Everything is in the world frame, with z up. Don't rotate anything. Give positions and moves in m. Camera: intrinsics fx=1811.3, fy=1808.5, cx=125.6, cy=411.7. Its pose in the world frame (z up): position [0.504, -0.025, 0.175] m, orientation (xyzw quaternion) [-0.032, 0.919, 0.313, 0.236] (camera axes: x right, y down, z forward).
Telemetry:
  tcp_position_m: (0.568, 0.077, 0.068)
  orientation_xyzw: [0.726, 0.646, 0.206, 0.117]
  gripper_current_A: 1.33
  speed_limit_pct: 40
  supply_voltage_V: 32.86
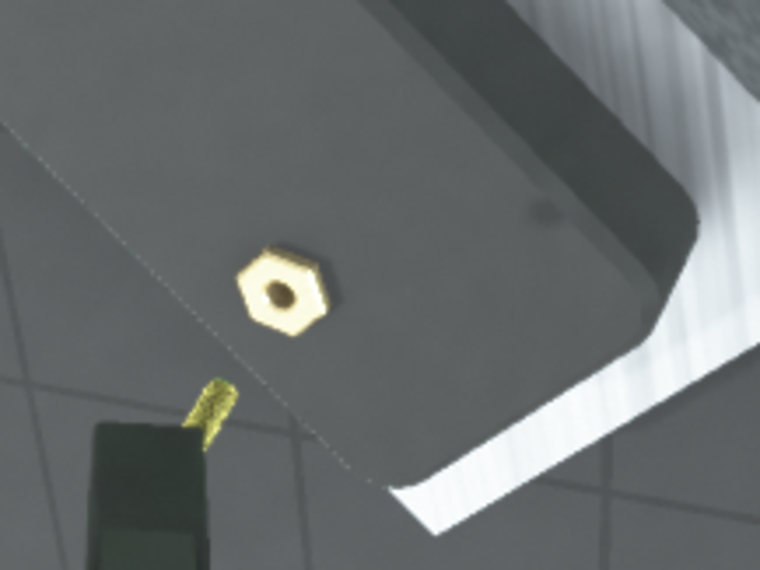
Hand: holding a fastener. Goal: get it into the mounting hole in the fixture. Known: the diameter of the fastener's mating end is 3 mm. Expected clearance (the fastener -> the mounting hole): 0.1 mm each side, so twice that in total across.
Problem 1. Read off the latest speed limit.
40%
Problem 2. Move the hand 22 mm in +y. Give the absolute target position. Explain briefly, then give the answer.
Now at (0.568, 0.077, 0.068)
Move by (0.000, 0.022, 0.000)
x: 0.568 + 0.000 = 0.568
y: 0.077 + 0.022 = 0.099
z: 0.068 + 0.000 = 0.068
So: (0.568, 0.099, 0.068)
